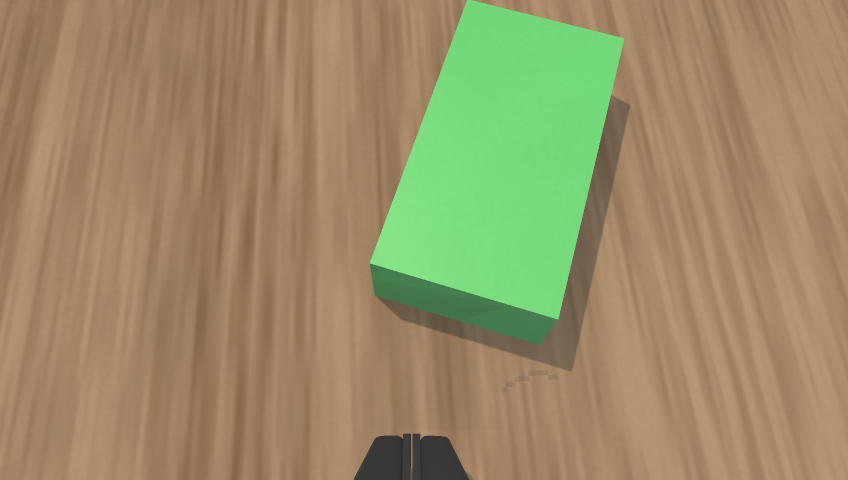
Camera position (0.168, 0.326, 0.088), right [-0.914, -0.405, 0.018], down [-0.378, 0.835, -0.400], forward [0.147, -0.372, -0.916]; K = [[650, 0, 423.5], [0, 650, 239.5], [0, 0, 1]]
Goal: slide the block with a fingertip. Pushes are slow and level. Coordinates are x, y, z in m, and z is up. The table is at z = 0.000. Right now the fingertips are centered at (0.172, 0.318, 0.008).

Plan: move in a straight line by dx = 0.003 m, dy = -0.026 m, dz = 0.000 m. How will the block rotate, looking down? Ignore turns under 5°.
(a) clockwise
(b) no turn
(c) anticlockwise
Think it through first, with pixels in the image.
The push goes from (411, 448) to (474, 253).
In the image, it goes mostly up.
The center of mass is at (501, 164). Projected to the push's height, it's at (503, 157).
The push's line passes through the center of mass.
Pushing up, through the center of mass, slides it with almost no turn.
Answer: b

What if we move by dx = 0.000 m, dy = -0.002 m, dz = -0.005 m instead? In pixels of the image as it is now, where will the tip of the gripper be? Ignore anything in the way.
(419, 433)
